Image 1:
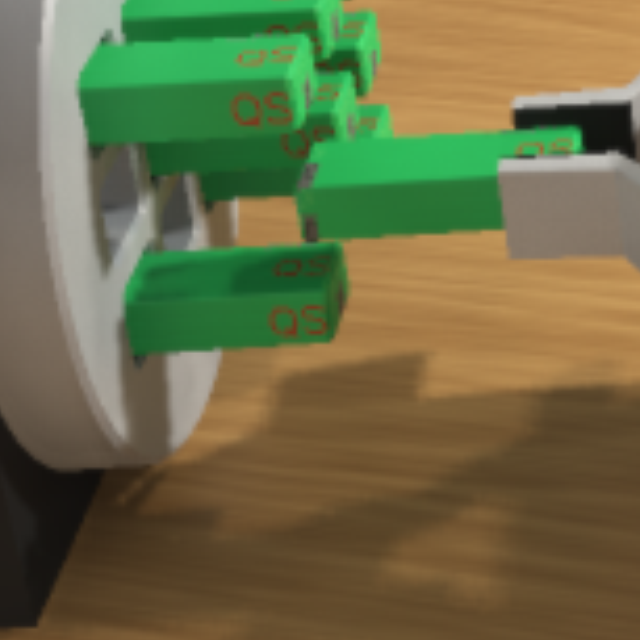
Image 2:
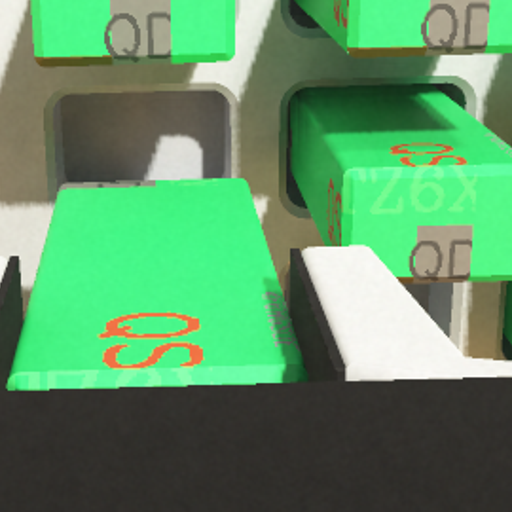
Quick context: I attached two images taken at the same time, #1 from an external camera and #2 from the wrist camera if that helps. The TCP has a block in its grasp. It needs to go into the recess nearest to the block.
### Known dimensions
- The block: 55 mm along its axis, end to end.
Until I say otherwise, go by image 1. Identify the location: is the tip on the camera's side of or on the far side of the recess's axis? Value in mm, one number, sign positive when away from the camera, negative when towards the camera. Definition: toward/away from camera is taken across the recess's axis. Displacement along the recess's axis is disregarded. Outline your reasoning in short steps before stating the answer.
Image 1: tip at (306, 191), recess at (124, 200)
Image 2: tip at (154, 236), recess at (142, 155)
Let g be the gap along the axis, d the offset away from image 1's camera, and s the offset downward in image 1
s ≈ 0.3 mm
In image 1 it looks 34.2 mm out along the axis: 0.96 g + 0.29 d = 34.2
In image 2 it looks 1.5 mm across the axis (right is positive): 0.9 d - 0.43 s = 1.5
Solving: g = 35.1 mm, d = 1.8 mm
Answer: 1.8
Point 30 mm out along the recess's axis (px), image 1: (277, 191)
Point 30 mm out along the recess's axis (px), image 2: (141, 214)
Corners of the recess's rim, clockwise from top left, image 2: (50, 96), (231, 90), (231, 212), (58, 217)
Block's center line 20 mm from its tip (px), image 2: (156, 295)
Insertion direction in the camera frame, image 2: [0.00, -0.39, 0.92]
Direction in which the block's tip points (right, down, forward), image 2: [-0.01, -0.39, 0.92]
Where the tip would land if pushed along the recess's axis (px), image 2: (153, 163)
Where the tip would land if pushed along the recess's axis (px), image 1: (127, 202)
